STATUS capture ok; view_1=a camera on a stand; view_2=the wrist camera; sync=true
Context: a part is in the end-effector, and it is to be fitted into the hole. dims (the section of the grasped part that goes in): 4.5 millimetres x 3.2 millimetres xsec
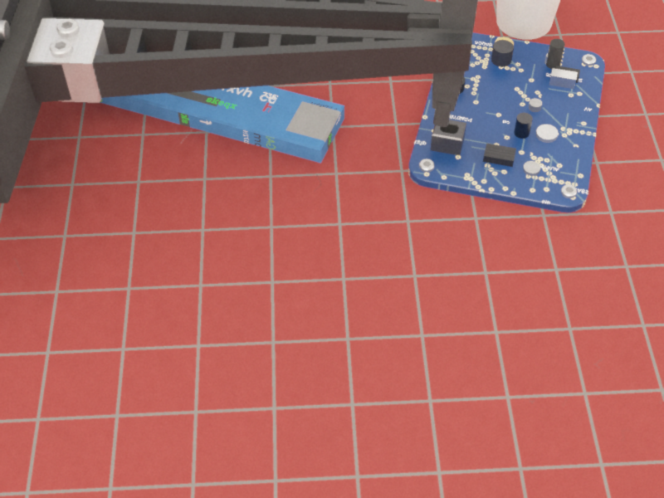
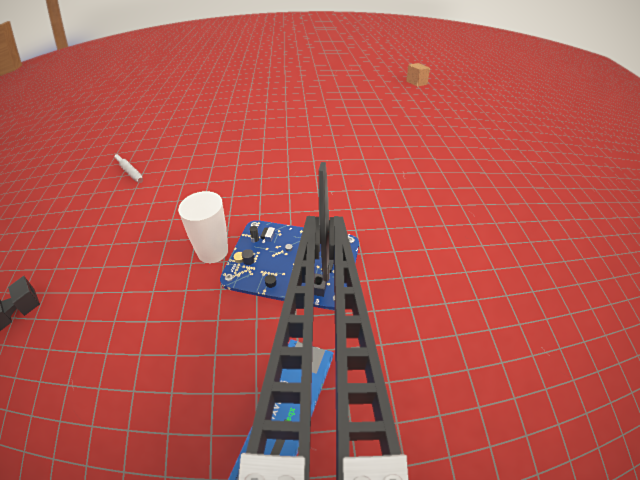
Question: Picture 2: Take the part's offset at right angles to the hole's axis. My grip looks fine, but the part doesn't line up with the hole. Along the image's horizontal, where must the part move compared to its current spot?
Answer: To the left of it.
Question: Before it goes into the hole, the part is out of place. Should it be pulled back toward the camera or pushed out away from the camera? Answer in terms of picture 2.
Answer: Pushed out
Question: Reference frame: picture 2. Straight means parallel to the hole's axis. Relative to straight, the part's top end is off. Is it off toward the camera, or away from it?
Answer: away
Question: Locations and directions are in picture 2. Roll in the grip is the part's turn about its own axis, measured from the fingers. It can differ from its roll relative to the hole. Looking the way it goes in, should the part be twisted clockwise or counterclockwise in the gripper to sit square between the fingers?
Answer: It should be twisted counterclockwise in the gripper.
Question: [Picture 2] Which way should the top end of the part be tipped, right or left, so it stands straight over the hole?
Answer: It should be tipped right.
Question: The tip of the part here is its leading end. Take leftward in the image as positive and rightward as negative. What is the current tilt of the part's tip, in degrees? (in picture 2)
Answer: -3°
